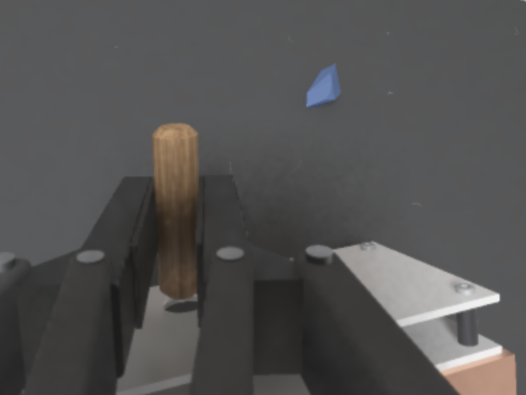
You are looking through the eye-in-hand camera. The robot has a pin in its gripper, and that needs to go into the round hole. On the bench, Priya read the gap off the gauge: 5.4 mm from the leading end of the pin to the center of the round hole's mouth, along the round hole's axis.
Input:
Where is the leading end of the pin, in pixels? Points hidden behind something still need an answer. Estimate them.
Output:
(180, 292)

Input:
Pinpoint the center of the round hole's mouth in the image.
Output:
(185, 303)

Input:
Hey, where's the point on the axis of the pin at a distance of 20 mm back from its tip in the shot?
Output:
(178, 220)

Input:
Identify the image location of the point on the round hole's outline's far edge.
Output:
(184, 295)

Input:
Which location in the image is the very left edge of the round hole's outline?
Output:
(163, 305)

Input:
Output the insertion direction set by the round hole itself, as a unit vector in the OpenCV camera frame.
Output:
[0.09, 0.99, 0.10]

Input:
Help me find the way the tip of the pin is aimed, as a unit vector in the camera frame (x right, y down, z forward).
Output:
[0.02, 0.97, 0.25]

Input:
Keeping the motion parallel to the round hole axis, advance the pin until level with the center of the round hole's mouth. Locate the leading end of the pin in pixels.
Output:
(182, 312)

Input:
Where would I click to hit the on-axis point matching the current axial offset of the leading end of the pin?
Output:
(183, 284)

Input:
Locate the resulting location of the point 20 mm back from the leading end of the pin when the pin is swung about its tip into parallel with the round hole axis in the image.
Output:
(173, 217)

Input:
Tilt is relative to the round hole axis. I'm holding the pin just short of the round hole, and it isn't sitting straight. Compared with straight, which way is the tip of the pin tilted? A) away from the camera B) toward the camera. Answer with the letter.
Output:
A

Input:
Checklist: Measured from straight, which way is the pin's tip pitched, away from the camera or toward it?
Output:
The tip is pitched 9° away from the camera.

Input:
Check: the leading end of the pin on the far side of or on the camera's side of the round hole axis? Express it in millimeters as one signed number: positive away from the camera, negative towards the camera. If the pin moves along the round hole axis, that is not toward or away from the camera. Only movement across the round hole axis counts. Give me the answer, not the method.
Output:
-6

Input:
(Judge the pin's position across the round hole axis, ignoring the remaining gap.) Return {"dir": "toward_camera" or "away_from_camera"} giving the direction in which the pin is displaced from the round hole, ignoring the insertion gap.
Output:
{"dir": "toward_camera"}

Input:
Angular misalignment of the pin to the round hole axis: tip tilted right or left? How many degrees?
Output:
3° left

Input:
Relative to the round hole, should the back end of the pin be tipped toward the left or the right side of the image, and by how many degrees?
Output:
Toward the left side, 3 degrees
